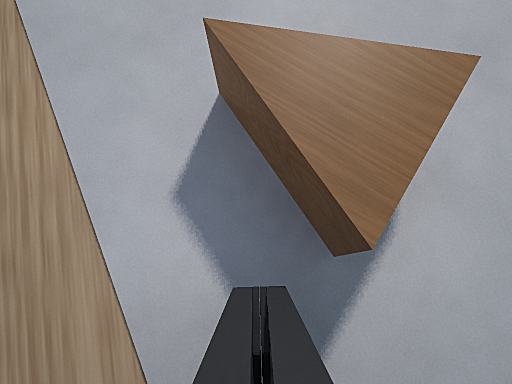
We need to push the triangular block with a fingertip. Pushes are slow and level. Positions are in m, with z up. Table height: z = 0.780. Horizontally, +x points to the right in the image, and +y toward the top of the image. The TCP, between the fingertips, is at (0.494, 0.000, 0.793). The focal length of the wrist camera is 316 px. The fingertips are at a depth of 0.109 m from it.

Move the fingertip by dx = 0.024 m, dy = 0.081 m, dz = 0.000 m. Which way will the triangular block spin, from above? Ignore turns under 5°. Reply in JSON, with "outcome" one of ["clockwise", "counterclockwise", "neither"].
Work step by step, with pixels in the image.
The push goes from (259, 302) to (319, 92).
In the image, it goes mostly up.
The center of mass is at (332, 131). Projected to the push's height, it's at (326, 141).
The push's line passes left of the center of mass.
Pushing up, left of the center of mass, turns it clockwise.
Answer: {"outcome": "clockwise"}

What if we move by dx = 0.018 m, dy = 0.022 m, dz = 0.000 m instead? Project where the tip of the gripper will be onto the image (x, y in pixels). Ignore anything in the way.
(308, 237)
